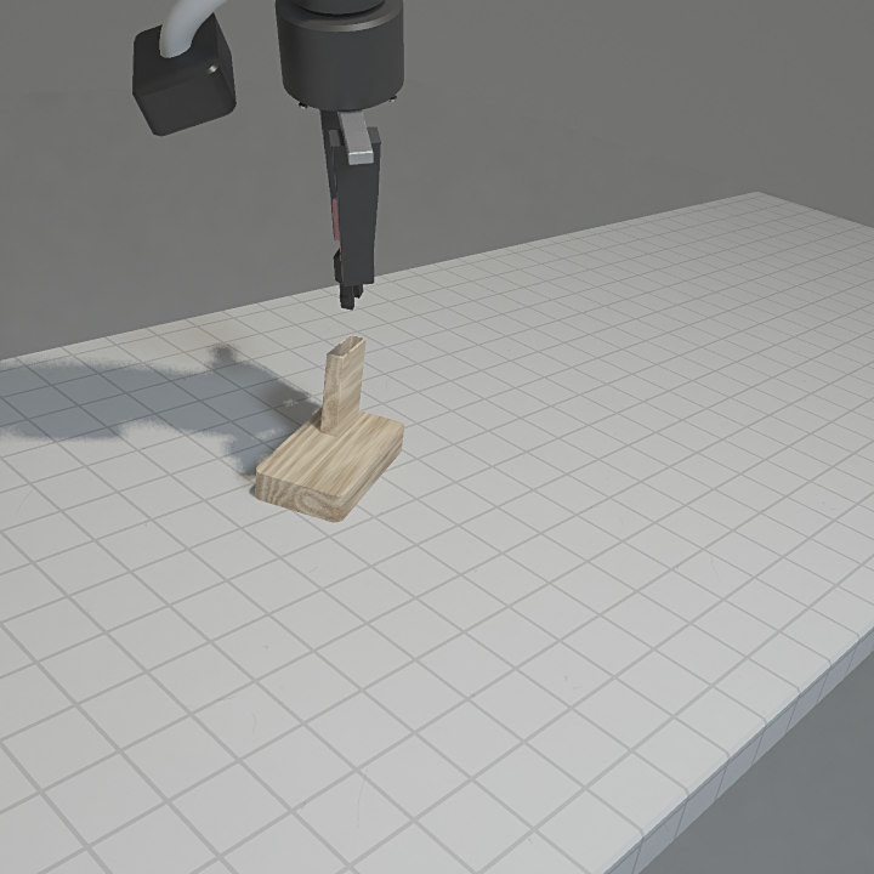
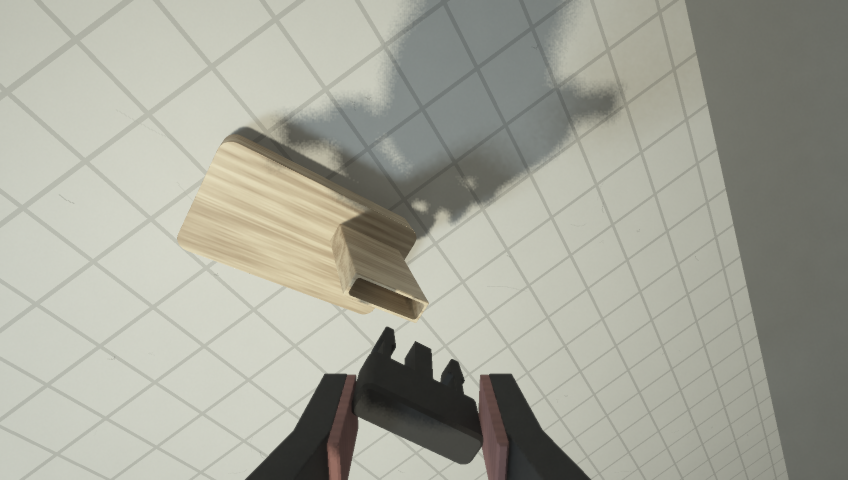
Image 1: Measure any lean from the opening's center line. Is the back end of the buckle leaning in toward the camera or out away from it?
toward
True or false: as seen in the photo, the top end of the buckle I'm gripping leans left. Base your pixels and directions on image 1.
True
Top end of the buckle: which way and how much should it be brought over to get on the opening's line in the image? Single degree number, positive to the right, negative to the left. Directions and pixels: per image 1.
7°
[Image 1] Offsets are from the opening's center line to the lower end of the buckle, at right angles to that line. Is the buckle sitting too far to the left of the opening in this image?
No
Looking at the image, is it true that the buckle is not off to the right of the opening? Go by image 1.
No
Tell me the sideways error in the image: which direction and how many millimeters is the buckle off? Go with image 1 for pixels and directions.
Right, 2 mm
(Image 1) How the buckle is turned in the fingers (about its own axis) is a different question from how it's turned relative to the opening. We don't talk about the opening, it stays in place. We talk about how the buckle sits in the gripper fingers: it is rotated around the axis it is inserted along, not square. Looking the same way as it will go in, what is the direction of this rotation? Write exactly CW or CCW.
CW
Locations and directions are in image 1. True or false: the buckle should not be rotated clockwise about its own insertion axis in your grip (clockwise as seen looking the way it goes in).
True
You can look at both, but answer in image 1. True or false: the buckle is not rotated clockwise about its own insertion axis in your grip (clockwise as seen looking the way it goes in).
False
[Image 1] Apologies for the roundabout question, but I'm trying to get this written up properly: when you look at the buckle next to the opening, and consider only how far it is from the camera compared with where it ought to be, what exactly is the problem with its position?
It's too far from the camera
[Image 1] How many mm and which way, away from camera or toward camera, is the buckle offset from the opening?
4 mm away from the camera.
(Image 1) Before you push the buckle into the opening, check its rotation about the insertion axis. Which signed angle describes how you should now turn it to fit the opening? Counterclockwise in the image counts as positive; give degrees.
-2°
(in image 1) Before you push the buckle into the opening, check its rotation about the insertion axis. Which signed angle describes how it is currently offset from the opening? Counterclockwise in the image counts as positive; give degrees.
+2°
